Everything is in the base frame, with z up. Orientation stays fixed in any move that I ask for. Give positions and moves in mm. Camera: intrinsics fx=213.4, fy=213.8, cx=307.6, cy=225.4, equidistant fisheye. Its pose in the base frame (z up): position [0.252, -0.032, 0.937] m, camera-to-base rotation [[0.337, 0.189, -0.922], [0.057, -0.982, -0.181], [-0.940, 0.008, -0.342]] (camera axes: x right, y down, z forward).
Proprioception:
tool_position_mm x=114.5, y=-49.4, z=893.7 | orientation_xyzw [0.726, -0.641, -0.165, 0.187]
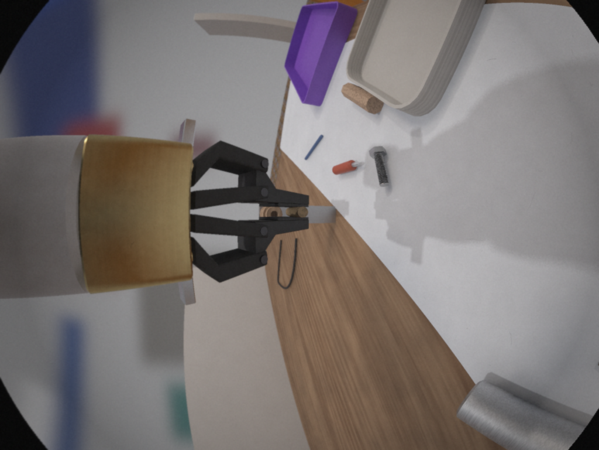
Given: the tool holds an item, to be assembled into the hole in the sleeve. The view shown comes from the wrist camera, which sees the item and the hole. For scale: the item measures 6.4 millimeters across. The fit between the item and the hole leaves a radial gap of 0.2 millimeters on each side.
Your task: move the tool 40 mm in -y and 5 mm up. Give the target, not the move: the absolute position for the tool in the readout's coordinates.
x=114.5, y=-89.4, z=898.7
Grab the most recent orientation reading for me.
[0.726, -0.641, -0.165, 0.187]
